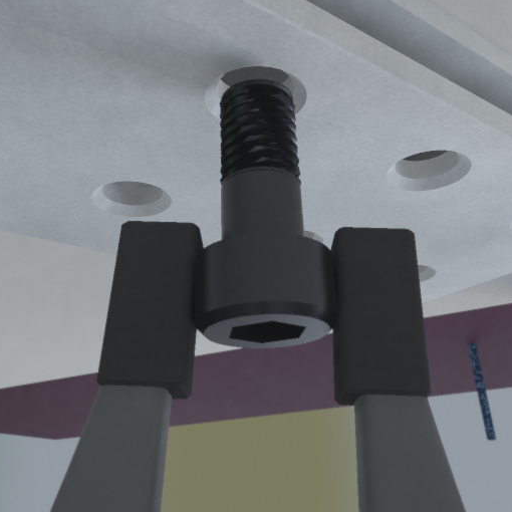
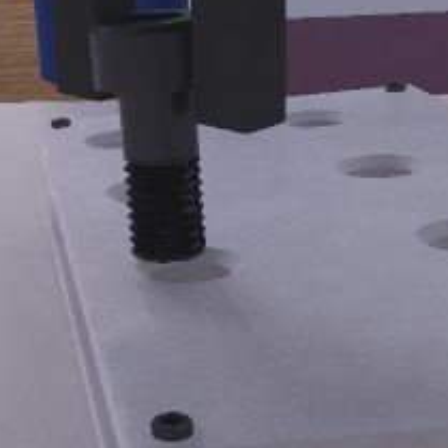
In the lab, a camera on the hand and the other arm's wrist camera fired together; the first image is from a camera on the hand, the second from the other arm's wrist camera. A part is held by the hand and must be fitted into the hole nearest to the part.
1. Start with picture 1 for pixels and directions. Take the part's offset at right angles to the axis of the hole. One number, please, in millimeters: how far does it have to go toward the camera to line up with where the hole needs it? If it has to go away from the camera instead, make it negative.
-4.2 mm
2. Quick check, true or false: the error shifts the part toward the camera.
True
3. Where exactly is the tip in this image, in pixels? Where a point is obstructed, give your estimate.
[256, 99]
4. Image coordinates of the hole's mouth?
[255, 99]
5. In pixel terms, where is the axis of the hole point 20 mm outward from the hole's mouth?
[260, 206]
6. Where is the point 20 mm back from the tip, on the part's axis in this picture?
[261, 213]
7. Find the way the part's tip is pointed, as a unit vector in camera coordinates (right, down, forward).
[-0.03, -0.86, 0.51]
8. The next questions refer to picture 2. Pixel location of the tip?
[168, 251]
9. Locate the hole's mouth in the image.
[189, 264]
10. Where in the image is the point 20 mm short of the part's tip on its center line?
[159, 127]
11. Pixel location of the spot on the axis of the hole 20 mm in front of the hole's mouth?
[180, 141]
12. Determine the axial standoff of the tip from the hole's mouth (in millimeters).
3.2
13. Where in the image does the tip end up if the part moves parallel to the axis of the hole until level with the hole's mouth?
[170, 271]
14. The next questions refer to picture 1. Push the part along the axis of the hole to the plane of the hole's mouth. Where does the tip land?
[256, 83]
